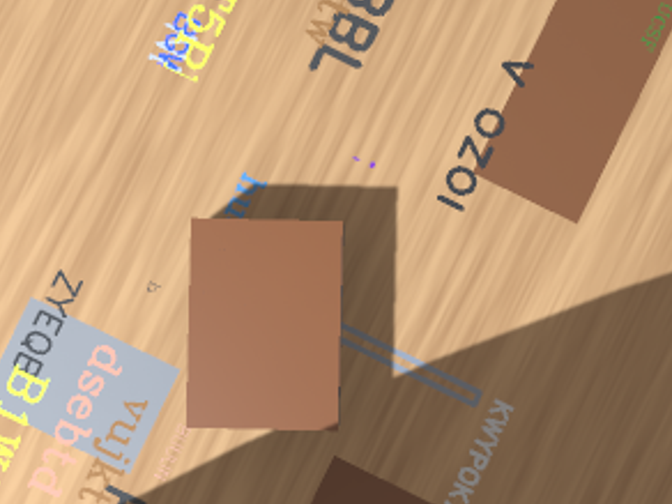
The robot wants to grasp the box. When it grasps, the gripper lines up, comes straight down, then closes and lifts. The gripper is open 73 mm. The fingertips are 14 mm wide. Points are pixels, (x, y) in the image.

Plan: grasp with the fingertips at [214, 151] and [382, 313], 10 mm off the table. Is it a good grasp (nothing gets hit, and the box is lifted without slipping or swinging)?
No
